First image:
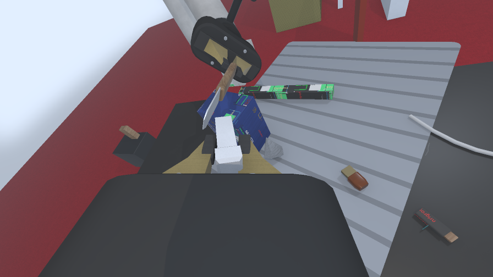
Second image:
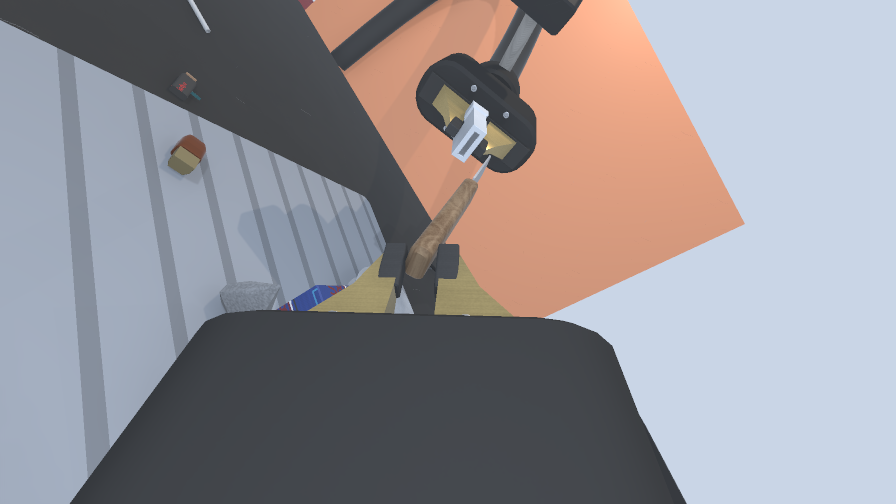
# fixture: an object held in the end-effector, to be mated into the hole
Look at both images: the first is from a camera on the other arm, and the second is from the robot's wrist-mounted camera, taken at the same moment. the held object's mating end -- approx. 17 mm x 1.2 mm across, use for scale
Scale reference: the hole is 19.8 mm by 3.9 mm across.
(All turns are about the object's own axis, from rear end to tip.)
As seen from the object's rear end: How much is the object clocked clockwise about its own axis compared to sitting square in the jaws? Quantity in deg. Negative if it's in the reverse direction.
22.1
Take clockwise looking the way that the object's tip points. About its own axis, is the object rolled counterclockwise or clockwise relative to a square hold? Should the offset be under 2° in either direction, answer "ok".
clockwise
